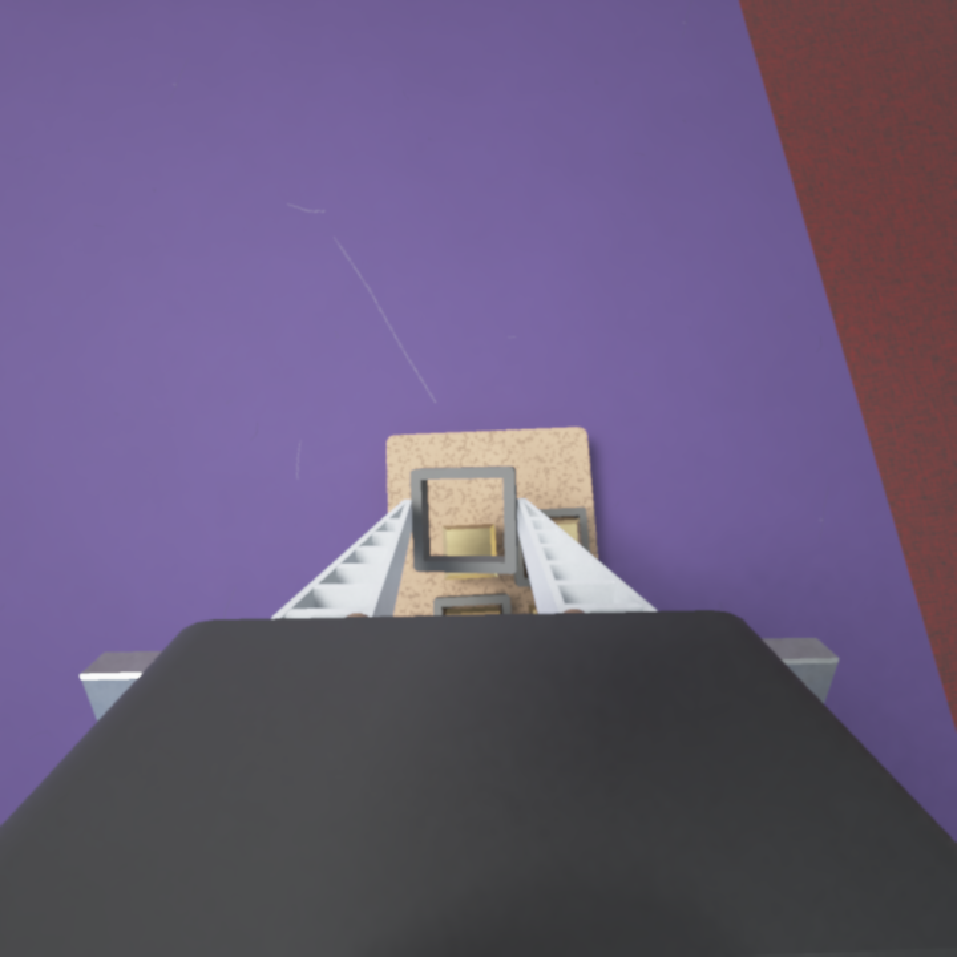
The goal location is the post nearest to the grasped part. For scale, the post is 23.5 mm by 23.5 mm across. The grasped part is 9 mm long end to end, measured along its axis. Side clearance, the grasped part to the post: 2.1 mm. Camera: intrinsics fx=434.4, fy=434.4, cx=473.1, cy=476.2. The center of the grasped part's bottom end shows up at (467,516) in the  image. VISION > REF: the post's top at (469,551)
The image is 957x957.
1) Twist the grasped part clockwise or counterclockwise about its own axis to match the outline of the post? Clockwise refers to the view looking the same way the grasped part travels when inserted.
Counterclockwise
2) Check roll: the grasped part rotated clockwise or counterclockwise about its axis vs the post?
Clockwise
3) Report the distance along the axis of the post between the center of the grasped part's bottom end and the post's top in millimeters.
Unclear when looking along the axis: about 37 to 57 mm. A side view would help.
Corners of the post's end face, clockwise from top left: (446,530), (490,528), (493,572), (448,575)
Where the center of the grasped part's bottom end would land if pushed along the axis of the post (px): (467,521)
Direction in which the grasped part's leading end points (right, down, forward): [0.18, -0.06, 0.98]
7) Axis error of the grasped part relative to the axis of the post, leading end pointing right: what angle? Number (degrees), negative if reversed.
11.4
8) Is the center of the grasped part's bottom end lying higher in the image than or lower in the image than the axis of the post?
Higher
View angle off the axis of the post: 1.8°
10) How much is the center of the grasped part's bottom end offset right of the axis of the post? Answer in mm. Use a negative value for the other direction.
-1.1
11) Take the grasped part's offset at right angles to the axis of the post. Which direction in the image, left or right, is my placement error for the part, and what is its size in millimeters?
Left, 1.1 mm
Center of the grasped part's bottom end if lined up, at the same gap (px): (470,554)
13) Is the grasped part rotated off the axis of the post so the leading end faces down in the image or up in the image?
Up
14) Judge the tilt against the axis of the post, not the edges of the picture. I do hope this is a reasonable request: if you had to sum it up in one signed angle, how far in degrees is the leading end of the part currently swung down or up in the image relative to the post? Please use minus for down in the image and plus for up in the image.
+11.6°
